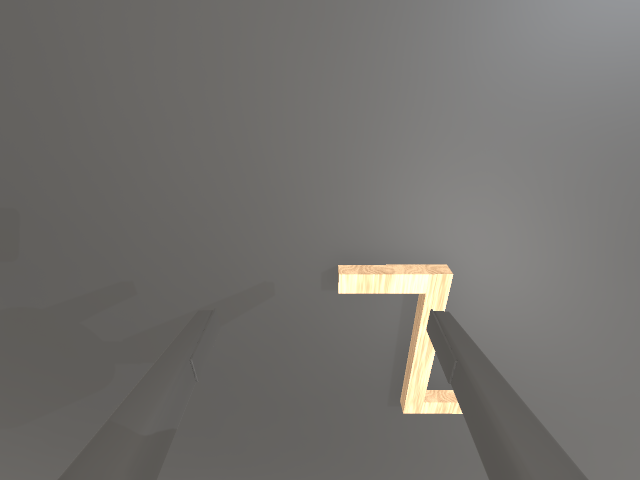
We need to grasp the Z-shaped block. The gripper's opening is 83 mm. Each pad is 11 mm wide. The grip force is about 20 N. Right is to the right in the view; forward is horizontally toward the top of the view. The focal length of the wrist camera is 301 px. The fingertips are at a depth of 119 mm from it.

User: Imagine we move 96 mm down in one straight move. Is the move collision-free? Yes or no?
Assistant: No

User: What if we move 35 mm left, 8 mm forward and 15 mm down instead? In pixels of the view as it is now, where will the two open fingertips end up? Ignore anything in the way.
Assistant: (144, 279) and (338, 279)

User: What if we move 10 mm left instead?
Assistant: (193, 318) and (402, 319)
